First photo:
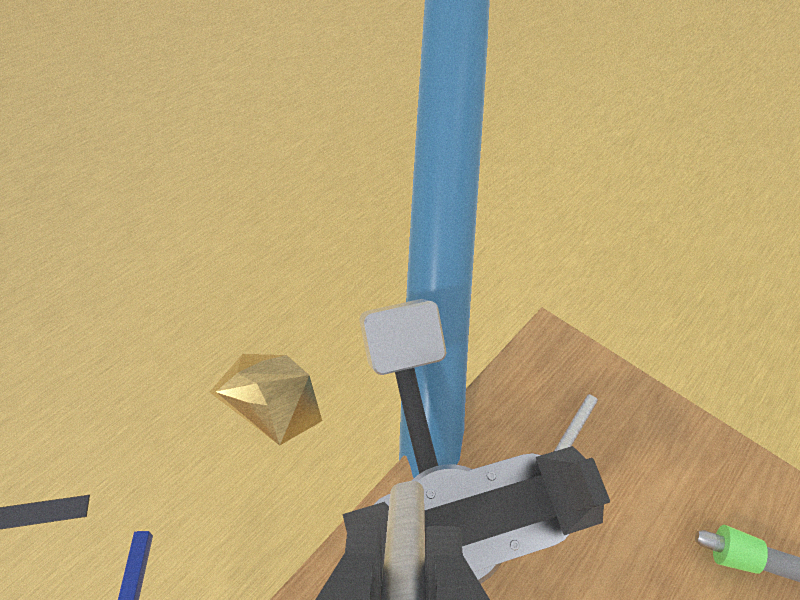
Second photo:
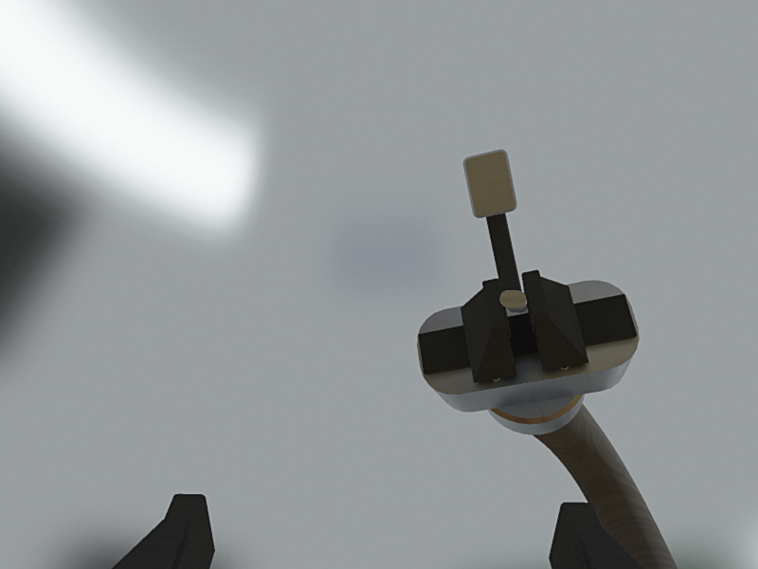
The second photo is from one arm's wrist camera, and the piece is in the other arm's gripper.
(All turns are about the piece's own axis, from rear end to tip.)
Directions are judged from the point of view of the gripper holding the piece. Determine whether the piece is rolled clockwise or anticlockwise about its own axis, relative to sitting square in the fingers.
Anticlockwise

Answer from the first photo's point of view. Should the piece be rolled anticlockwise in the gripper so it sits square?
No

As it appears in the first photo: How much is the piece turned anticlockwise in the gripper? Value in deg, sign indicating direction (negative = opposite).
15
